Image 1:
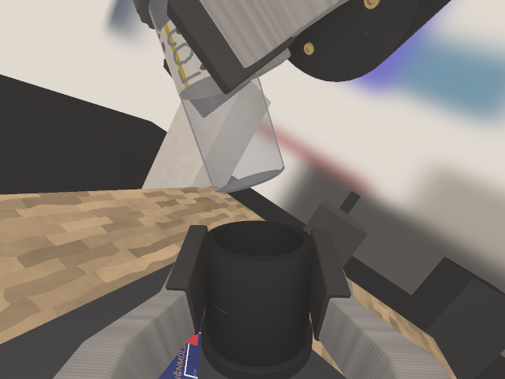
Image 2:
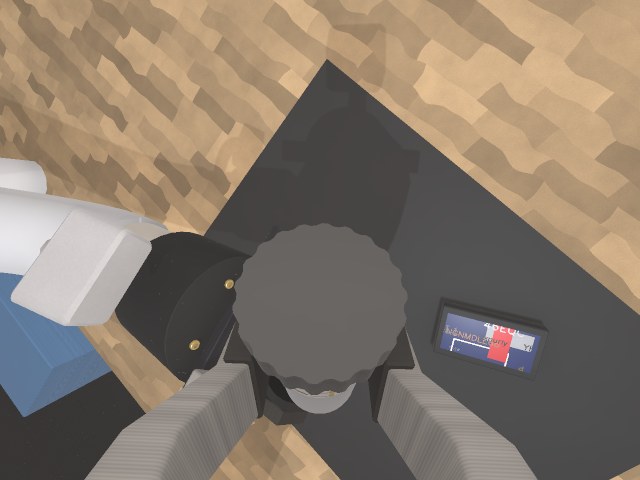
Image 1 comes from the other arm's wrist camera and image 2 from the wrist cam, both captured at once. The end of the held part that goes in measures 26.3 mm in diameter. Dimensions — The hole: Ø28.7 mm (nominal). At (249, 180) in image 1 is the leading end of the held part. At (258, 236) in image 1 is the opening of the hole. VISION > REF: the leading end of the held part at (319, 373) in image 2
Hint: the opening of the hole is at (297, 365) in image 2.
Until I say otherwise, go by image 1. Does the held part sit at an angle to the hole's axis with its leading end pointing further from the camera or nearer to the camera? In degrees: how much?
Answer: 3° further

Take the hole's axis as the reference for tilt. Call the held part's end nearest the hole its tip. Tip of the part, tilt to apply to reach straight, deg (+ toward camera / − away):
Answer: 3°

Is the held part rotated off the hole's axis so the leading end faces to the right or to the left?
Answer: Right

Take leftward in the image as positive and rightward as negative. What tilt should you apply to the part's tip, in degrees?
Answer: 19°

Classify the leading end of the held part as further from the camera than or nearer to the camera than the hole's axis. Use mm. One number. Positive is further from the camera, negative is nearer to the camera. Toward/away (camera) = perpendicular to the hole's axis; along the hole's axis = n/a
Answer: 10.3

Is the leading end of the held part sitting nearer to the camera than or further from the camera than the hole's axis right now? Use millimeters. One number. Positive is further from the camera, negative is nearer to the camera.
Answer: 10.3
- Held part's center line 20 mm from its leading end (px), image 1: (231, 125)
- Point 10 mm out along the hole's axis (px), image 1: (259, 206)
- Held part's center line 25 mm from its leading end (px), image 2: (319, 353)
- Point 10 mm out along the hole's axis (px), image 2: (293, 367)
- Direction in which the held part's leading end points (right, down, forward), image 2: [0.00, 0.59, 0.80]
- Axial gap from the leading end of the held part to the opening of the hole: 16.7 mm
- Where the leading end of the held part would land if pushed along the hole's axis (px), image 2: (322, 369)
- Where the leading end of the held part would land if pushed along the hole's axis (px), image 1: (248, 226)

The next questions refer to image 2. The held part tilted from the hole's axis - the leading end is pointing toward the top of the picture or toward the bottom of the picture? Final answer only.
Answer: Down

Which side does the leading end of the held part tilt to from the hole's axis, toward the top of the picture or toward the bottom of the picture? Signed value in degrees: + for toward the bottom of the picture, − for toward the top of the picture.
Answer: 18
